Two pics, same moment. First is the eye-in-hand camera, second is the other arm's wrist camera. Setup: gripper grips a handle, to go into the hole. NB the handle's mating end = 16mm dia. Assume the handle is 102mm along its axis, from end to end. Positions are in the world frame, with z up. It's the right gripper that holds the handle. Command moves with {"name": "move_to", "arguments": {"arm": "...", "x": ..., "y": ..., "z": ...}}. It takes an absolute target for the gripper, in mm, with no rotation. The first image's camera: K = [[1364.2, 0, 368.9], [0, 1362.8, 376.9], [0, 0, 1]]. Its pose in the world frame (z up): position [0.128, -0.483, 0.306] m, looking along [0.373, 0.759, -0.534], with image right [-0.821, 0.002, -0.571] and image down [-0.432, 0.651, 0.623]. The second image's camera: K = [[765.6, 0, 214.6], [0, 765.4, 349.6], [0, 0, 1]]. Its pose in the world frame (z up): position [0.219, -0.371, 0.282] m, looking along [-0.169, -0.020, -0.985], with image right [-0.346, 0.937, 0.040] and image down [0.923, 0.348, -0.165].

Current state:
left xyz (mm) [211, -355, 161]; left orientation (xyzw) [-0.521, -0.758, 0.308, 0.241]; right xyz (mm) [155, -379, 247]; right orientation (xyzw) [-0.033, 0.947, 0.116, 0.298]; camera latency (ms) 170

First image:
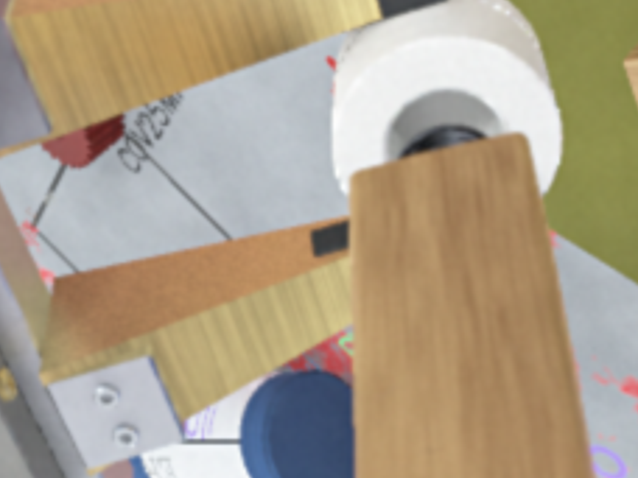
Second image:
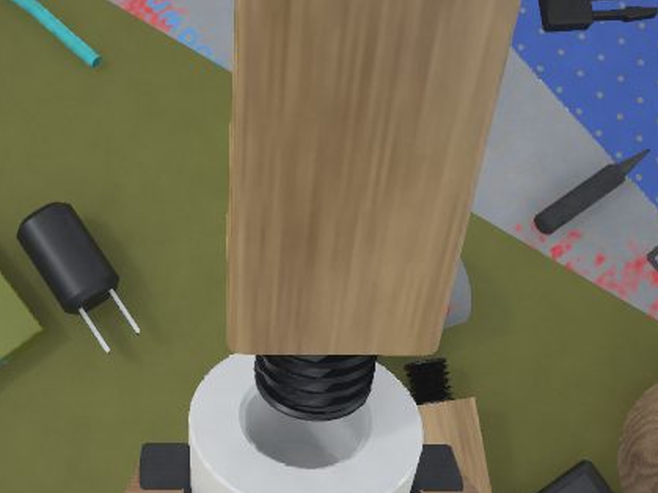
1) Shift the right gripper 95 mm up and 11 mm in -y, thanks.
{"name": "move_to", "arguments": {"arm": "right", "x": 155, "y": -390, "z": 342}}
